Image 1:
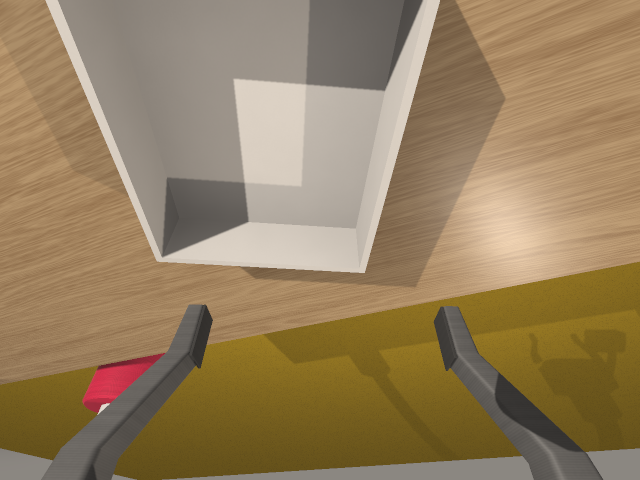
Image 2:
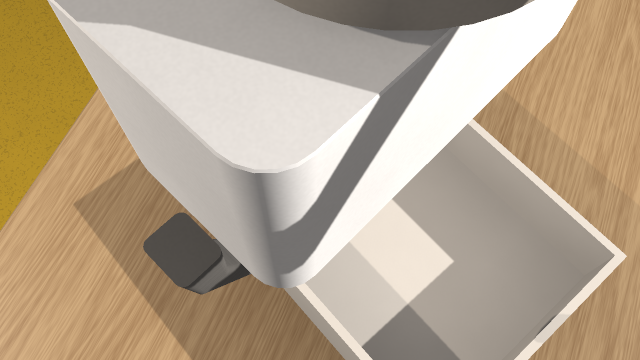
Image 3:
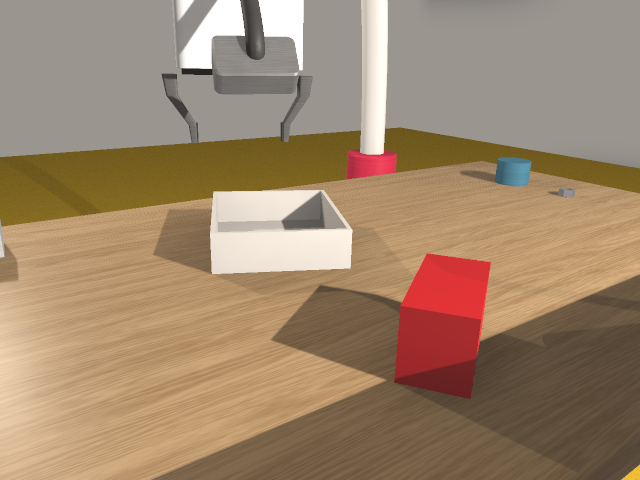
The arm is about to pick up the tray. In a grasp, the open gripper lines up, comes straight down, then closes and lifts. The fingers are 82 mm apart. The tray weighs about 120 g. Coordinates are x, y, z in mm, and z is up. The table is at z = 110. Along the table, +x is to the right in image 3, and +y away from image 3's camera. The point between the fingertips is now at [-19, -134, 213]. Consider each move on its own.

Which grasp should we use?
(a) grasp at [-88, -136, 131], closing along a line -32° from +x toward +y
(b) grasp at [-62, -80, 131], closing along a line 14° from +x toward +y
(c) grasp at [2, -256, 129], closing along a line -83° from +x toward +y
(c)

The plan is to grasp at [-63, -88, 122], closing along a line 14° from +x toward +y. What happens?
A finger hits the tray on the way in.

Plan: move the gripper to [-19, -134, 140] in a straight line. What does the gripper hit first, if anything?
Nothing
